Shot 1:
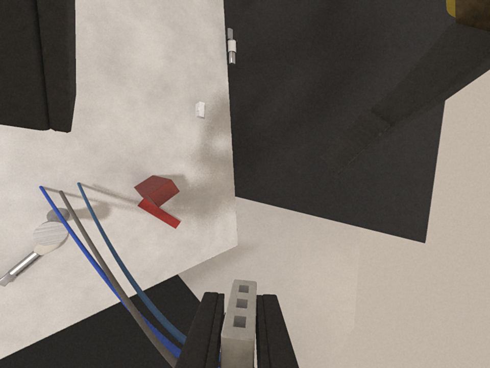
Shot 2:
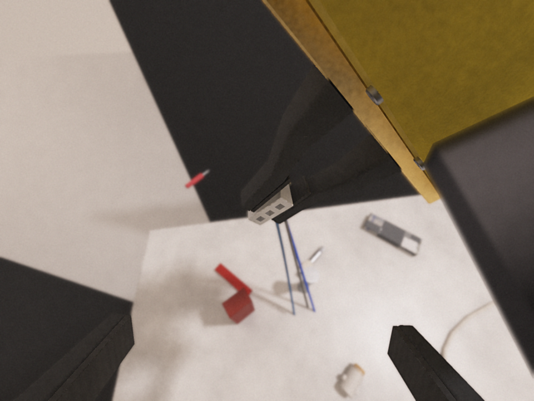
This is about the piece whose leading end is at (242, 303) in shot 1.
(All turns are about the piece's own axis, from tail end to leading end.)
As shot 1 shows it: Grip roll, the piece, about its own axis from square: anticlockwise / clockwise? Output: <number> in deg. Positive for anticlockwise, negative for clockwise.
-5
